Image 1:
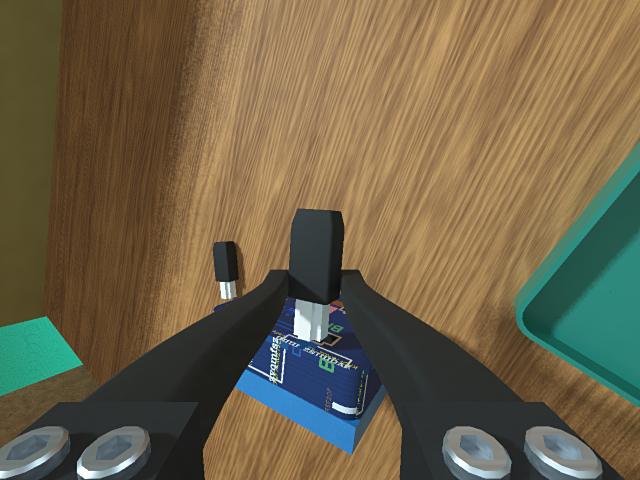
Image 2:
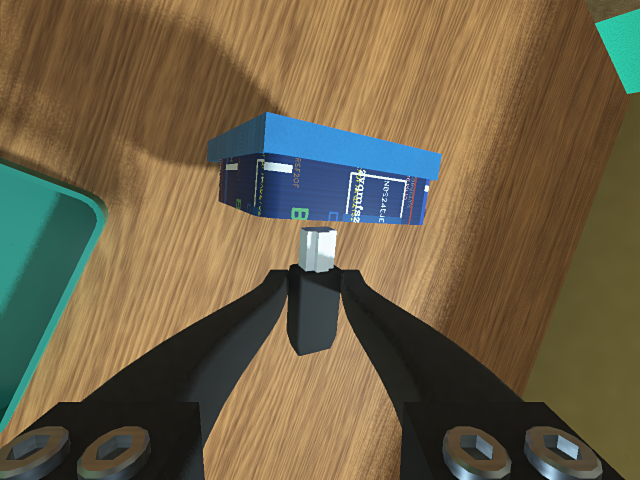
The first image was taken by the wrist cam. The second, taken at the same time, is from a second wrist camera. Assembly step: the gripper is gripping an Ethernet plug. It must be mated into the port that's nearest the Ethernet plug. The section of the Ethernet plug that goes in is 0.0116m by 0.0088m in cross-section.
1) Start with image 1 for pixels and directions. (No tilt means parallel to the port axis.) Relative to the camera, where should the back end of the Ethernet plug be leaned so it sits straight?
Toward the camera
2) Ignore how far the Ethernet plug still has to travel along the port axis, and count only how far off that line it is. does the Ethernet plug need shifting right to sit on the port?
yes
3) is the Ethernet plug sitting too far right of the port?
no
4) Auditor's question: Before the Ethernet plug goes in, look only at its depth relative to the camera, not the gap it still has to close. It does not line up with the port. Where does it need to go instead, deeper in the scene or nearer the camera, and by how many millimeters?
Deeper in the scene, 7.7 mm
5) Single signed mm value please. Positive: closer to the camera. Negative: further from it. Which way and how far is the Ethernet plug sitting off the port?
7.7
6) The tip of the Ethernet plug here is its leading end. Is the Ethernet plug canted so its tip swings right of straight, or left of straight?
Right
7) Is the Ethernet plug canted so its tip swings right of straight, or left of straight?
Right
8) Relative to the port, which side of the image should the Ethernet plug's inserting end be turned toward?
Left
